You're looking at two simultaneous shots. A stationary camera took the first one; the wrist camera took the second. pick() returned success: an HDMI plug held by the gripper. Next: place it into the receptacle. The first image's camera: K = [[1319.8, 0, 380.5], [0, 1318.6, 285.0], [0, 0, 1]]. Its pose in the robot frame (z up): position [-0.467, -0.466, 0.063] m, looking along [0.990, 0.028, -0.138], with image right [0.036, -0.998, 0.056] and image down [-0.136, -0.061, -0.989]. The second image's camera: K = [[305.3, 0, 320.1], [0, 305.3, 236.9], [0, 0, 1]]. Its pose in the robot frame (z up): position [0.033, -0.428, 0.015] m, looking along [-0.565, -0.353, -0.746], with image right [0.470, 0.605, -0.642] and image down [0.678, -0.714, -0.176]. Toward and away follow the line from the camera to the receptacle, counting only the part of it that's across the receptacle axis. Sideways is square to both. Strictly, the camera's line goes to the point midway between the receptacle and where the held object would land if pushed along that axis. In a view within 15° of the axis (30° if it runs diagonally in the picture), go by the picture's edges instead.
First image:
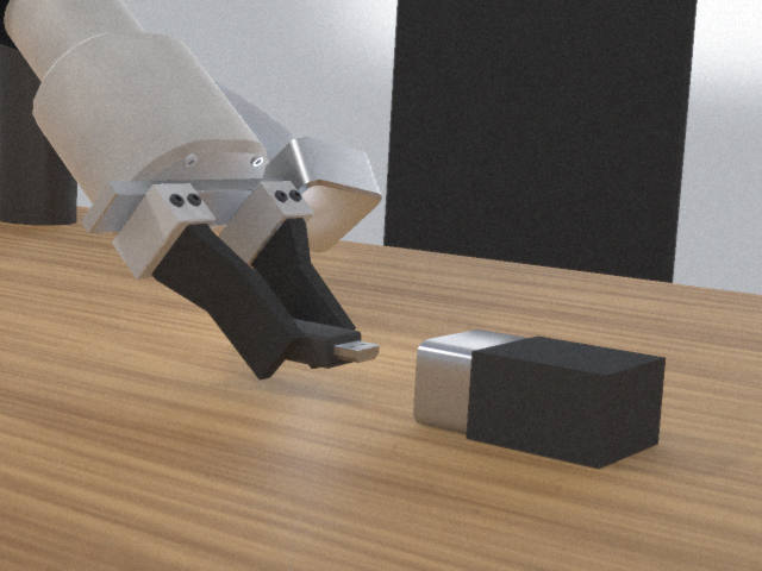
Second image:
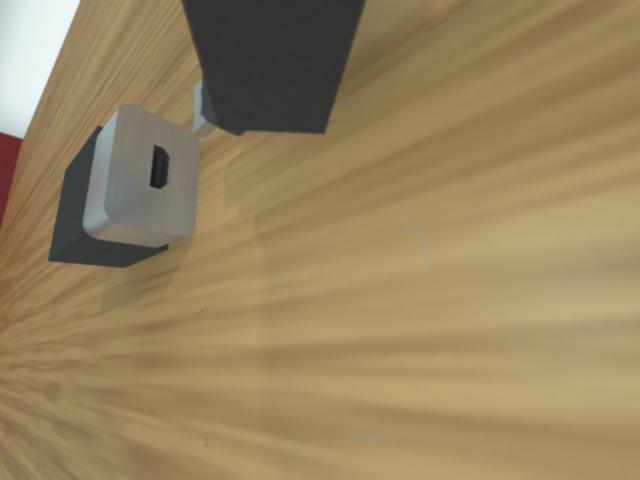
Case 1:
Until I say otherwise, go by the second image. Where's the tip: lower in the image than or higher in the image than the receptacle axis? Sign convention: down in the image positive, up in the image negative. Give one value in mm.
-3.6
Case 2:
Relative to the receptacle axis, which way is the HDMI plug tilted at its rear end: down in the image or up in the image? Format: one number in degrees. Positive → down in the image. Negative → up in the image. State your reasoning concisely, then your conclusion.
Tip at (202, 114)
10 mm back along its center line: (223, 92)
If it were straight, that would be at (224, 94)
The difference has a component of 2.5 px up in the image
At about 4.91 px/mm, that's 2.5 / 4.91 = 0.5 mm
Its rear end leans asin(0.5 / 10) = 3° that way, so its tip points down in the image
Final answer: -3
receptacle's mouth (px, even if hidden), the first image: (447, 376)
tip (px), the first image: (368, 354)
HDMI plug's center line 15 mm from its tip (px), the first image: (330, 346)
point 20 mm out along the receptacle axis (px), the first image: (395, 366)
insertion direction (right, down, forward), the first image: [0.81, 0.13, -0.57]
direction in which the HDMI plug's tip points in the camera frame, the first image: [0.84, 0.14, -0.52]
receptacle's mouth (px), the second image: (160, 167)
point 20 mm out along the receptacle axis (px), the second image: (192, 142)
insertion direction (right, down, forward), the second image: [-0.76, 0.21, 0.61]
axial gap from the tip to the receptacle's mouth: 29.5 mm
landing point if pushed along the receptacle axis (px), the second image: (152, 157)
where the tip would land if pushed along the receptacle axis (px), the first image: (444, 369)
